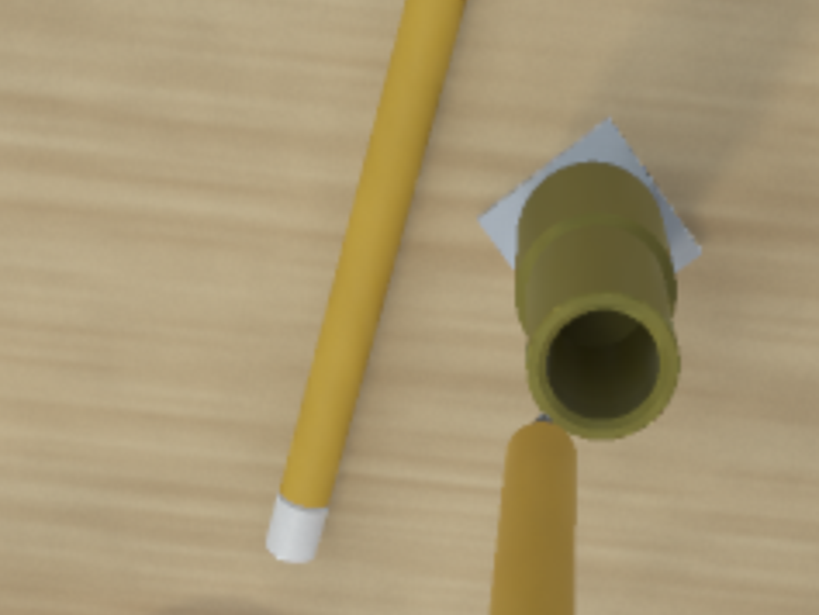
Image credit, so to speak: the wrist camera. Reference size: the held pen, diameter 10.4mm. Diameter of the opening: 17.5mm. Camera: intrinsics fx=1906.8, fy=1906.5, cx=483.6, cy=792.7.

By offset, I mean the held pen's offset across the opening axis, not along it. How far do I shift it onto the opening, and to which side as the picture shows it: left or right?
9.5 mm to the right

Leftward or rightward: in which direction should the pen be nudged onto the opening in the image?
Rightward

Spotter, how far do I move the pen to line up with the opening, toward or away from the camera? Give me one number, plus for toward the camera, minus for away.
+5.5 mm
